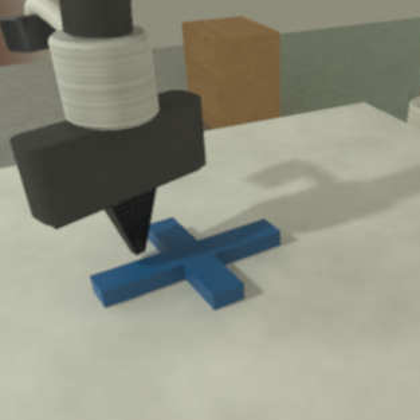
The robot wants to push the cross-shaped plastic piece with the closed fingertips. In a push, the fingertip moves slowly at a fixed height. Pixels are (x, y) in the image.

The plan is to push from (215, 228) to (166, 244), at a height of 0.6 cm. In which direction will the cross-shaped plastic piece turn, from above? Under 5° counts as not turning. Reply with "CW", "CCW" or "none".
CCW
